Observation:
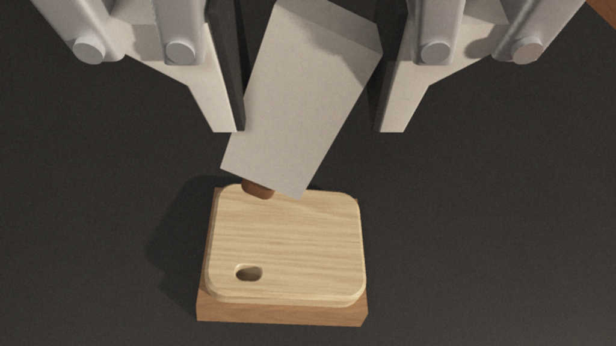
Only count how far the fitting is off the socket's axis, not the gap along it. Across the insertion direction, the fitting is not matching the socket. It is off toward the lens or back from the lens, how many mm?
Toward the lens, 1.7 mm.
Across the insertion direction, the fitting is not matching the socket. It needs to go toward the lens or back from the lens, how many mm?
Back from the lens, 1.7 mm.
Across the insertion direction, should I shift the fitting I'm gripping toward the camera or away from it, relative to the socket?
I should shift it away from the camera.
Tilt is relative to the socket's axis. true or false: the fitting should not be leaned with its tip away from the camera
false
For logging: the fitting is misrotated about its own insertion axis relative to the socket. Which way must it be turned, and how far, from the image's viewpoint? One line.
counterclockwise 13.6 degrees
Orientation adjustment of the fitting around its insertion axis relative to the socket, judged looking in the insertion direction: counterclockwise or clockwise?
counterclockwise
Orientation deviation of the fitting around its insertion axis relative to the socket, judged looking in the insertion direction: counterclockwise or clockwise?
clockwise
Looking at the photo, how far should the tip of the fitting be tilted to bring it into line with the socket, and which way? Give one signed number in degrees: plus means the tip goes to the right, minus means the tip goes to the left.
11.7°
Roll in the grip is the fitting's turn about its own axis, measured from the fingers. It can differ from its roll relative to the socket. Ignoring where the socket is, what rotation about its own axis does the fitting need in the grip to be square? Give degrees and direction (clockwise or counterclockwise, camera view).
11.7° counterclockwise
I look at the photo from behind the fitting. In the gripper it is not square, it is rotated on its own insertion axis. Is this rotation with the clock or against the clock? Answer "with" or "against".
with
